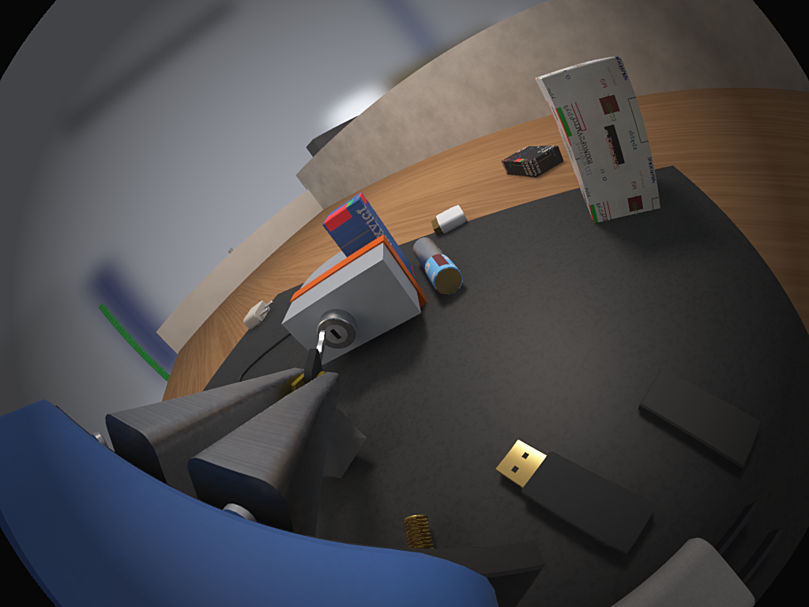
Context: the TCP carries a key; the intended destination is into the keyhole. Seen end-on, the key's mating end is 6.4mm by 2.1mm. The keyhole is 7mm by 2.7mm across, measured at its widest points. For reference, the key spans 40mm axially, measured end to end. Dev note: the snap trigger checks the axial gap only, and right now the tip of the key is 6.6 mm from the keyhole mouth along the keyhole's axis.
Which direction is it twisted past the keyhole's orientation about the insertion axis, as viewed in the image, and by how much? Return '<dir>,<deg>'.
clockwise,34

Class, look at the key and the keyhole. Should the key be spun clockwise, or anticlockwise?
anticlockwise

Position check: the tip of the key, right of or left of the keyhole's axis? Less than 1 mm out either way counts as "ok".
Left

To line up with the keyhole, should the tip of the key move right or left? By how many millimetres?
Right, 6.2 mm

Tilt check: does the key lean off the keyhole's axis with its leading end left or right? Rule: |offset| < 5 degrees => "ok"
ok

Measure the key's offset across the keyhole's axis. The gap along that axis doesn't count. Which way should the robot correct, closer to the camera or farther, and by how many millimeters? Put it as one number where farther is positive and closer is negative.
+4.9 mm

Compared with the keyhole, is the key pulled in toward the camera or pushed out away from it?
Pulled in

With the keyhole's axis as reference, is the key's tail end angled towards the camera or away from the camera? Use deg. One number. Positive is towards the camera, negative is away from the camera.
2

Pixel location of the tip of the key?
[324, 331]

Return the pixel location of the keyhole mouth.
[335, 334]

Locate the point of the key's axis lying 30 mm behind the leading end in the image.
[314, 373]

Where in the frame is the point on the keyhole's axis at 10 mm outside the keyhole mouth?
[333, 346]

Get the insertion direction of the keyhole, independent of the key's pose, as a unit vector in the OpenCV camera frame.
[-0.06, -0.52, 0.85]

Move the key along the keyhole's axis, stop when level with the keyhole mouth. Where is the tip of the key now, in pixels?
[326, 324]

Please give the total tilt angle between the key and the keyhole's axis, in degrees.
2 degrees
